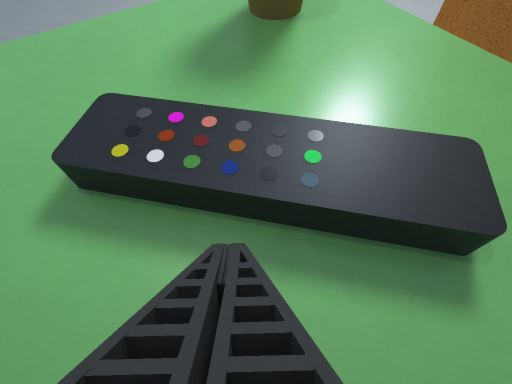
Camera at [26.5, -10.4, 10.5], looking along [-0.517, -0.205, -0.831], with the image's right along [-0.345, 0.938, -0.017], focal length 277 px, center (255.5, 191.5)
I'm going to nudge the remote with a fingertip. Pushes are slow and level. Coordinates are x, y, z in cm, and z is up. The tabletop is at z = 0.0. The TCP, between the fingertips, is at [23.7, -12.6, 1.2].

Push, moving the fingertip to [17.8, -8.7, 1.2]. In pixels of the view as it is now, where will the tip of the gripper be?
[365, 164]

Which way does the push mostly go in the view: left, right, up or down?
right

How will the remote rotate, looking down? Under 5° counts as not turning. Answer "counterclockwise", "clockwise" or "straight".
counterclockwise

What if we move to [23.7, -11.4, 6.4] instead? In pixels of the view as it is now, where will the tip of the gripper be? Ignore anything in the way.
[262, 181]
